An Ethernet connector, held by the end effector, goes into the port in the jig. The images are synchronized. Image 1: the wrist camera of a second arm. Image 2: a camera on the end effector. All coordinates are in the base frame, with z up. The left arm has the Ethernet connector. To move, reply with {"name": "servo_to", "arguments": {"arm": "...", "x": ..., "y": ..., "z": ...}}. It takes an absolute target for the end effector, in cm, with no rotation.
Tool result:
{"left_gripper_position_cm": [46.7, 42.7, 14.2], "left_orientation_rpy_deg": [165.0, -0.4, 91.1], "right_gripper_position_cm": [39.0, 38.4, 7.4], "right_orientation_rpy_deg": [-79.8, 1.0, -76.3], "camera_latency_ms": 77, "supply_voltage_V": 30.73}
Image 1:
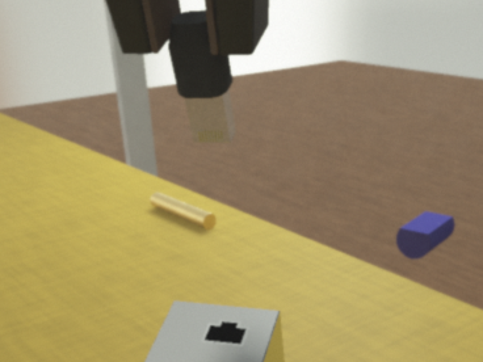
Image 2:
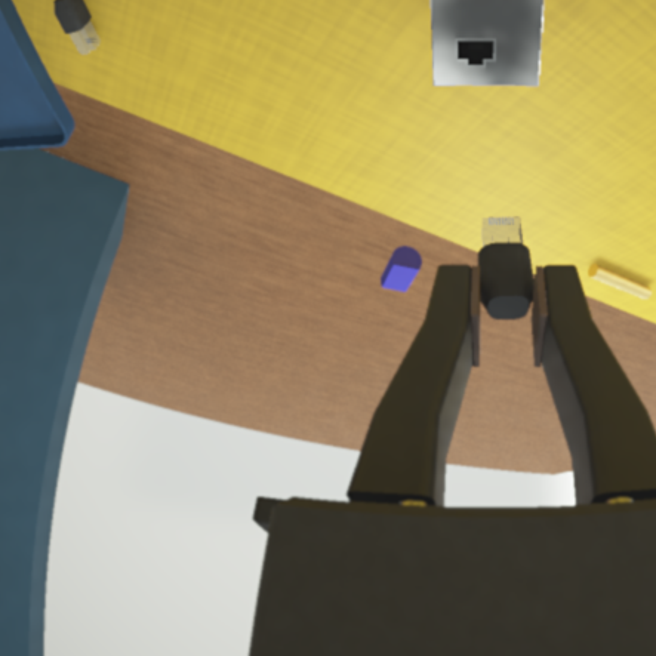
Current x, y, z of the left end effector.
[46.7, 42.7, 14.2]
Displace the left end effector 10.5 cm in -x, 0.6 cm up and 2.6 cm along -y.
{"name": "servo_to", "arguments": {"arm": "left", "x": 36.2, "y": 40.1, "z": 14.8}}
